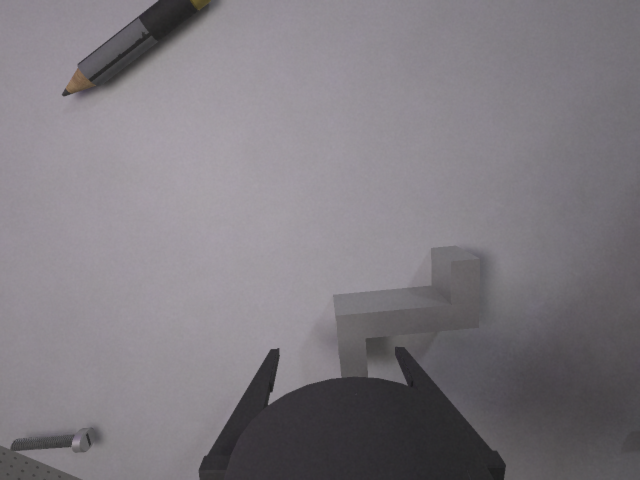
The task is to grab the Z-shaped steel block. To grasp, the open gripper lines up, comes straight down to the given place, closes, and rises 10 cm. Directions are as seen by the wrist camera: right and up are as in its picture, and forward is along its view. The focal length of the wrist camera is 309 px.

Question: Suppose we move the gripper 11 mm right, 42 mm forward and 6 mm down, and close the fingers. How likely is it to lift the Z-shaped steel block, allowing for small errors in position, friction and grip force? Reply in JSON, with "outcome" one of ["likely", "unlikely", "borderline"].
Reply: {"outcome": "likely"}

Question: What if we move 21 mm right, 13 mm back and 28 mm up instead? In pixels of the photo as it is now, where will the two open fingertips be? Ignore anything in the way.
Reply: (317, 305) and (442, 303)

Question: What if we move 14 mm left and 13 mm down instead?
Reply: (253, 376) and (368, 374)

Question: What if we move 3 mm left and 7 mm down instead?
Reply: (274, 365) and (389, 363)

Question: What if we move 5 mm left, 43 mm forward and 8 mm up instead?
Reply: (279, 317) and (372, 315)

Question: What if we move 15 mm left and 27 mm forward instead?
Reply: (261, 336) and (360, 335)
